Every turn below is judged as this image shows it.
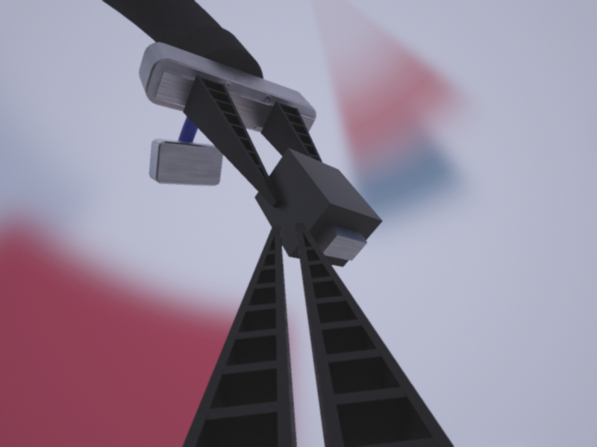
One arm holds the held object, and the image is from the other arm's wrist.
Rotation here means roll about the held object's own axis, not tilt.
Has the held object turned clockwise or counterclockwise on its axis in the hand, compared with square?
Clockwise
